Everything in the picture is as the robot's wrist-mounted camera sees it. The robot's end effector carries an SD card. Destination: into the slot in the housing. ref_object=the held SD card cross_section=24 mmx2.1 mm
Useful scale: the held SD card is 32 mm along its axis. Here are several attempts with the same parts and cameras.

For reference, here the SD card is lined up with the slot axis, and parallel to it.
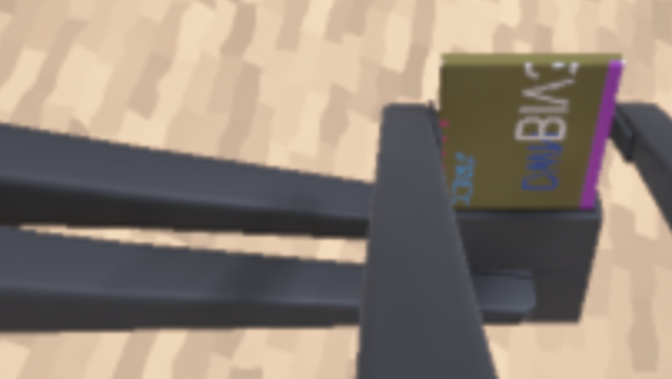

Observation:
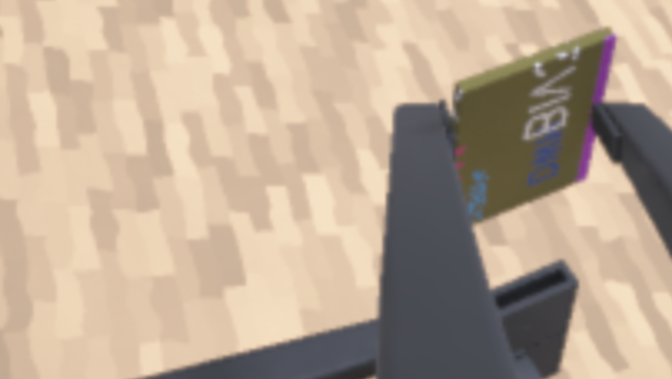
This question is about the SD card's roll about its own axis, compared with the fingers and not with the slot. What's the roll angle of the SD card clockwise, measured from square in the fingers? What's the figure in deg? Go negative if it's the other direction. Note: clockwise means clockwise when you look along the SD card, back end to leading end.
-25
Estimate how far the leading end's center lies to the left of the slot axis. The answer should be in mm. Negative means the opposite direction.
+0.1
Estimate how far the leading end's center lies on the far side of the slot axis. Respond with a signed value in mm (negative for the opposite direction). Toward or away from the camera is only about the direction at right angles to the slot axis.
+0.2
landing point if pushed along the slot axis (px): (500, 300)
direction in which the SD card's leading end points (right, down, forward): [0.02, 0.73, 0.68]

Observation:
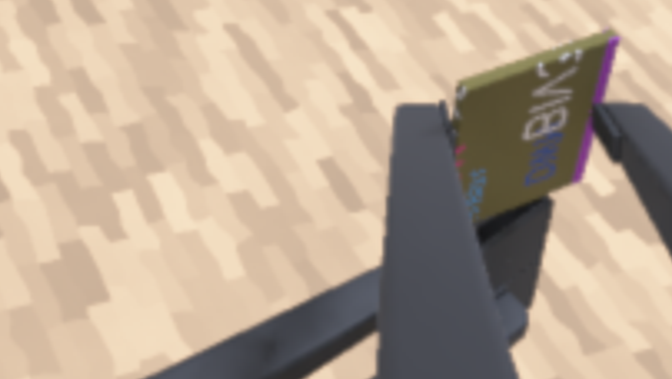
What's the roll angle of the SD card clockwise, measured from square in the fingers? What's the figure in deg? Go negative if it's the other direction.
-25
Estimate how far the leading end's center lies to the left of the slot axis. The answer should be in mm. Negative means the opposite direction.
-3.8
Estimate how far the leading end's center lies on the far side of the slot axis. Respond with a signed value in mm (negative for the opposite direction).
+5.2
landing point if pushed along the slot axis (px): (508, 213)
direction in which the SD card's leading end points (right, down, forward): [-0.01, 0.73, 0.68]

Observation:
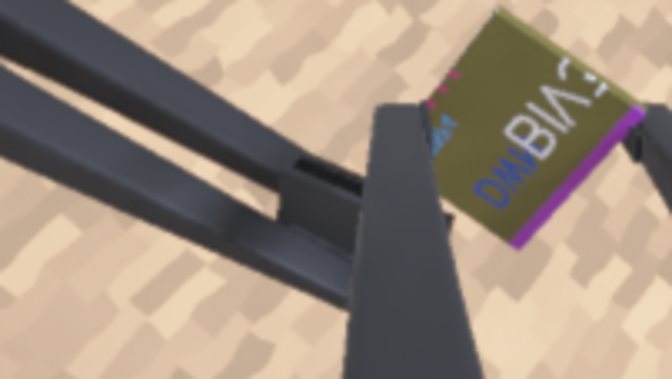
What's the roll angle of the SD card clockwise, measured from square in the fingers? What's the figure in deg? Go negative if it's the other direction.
+23
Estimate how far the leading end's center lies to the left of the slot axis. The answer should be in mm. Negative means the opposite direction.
-12.6
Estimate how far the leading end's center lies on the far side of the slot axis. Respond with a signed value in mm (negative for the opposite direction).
-2.5
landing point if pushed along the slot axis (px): (445, 225)
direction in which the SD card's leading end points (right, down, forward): [-0.44, 0.70, 0.56]
